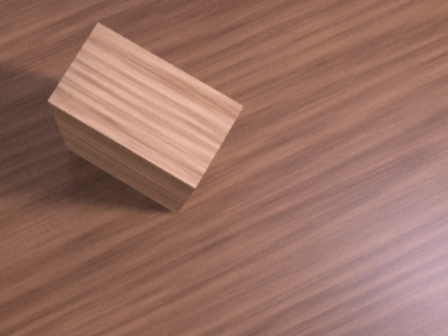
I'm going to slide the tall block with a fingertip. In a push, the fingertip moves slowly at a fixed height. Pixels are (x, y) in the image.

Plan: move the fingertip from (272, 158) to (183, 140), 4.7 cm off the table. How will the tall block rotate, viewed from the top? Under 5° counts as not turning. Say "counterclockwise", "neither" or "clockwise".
neither
